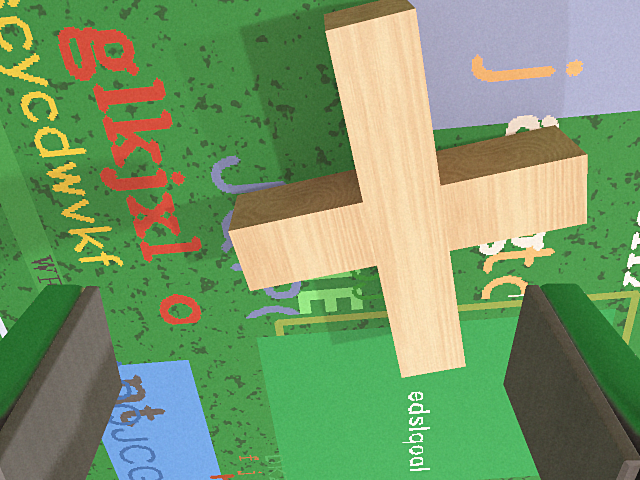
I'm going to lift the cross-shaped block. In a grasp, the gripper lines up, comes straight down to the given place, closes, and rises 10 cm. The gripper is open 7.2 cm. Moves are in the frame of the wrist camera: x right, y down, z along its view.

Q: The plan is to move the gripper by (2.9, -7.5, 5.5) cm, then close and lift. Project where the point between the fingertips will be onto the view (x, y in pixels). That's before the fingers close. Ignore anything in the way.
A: (419, 33)

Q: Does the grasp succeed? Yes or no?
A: Yes
